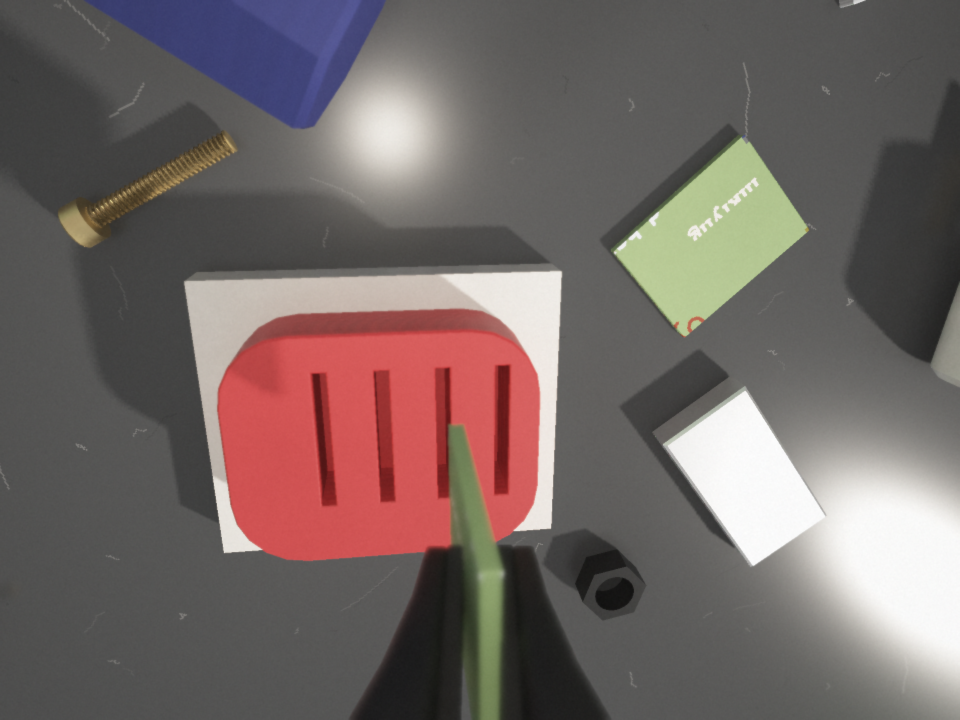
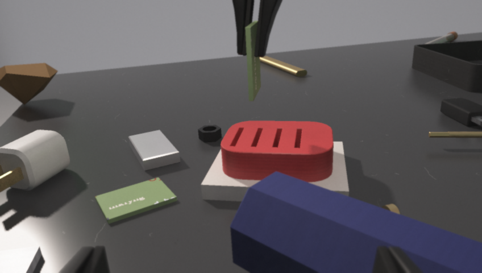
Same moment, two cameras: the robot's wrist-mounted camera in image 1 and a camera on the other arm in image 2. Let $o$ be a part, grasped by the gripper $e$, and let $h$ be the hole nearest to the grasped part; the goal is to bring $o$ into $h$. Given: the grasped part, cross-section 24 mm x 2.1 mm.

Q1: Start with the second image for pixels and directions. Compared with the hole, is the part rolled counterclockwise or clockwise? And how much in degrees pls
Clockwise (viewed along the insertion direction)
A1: 0 degrees

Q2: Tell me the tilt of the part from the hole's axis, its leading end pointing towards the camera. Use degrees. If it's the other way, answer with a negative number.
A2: 0

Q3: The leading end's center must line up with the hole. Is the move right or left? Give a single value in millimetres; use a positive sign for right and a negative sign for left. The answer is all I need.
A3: +0.2
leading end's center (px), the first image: [457, 502]
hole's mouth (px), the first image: [443, 435]
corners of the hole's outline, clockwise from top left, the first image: [434, 368], [450, 367], [452, 497], [437, 498]
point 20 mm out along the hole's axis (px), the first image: [454, 495]
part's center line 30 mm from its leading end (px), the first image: [487, 663]
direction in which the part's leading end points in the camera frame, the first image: [-0.13, -0.32, 0.94]
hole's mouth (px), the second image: [257, 136]
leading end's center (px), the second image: [255, 93]
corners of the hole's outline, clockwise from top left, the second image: [258, 127], [263, 127], [256, 146], [250, 146]
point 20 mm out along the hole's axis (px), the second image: [255, 97]
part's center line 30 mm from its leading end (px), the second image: [252, 28]
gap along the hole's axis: 21.8 mm
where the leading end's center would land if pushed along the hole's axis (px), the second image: [257, 136]
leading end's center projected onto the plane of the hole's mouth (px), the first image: [444, 435]
